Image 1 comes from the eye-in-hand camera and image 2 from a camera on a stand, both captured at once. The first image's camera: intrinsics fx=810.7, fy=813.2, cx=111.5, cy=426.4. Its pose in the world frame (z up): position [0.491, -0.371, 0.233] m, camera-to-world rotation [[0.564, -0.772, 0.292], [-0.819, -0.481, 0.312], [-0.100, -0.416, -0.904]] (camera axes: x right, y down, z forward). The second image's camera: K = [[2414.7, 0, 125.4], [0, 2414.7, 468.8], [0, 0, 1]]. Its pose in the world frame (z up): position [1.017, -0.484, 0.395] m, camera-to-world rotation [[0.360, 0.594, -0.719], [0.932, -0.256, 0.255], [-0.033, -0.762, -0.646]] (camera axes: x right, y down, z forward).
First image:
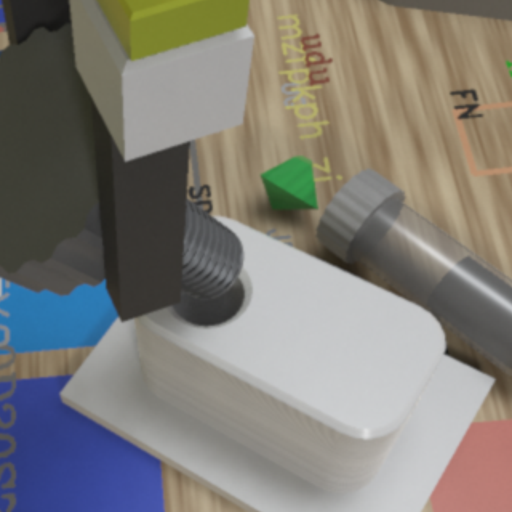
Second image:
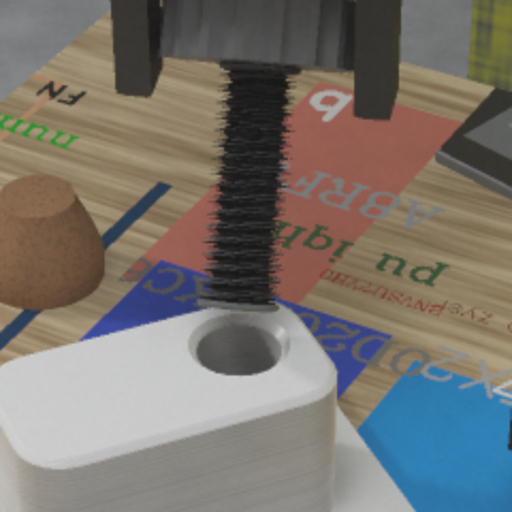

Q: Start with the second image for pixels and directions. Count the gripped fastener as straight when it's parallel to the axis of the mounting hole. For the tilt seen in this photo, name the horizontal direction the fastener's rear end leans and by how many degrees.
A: Right, 5°
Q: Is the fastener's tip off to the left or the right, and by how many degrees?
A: The left, 5°
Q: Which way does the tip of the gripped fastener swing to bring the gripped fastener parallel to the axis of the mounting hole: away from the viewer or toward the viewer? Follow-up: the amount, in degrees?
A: Away, 33 degrees
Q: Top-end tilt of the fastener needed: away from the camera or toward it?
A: The top end needs tilting 33° toward the camera.
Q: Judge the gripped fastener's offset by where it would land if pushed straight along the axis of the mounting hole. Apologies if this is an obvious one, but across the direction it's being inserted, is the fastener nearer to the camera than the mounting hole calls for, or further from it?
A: nearer
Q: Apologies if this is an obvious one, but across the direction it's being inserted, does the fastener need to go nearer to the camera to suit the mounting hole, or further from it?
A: further
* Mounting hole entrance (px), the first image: [207, 290]
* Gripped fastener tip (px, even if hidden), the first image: [211, 263]
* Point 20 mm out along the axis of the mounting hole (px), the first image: [207, 244]
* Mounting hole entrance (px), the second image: [239, 344]
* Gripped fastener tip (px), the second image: [238, 307]
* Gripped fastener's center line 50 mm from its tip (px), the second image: [257, 91]
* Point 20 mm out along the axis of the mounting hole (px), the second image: [238, 275]
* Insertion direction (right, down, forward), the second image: [0.03, 0.76, 0.65]
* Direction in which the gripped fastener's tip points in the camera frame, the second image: [-0.08, 0.99, 0.14]
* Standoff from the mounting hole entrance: 11 mm
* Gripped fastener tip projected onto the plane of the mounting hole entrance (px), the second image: [238, 346]
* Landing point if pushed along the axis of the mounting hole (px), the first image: [210, 288]
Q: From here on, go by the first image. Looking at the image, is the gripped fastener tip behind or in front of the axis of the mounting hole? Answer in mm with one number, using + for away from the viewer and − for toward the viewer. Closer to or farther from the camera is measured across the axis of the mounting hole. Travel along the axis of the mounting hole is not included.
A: 0
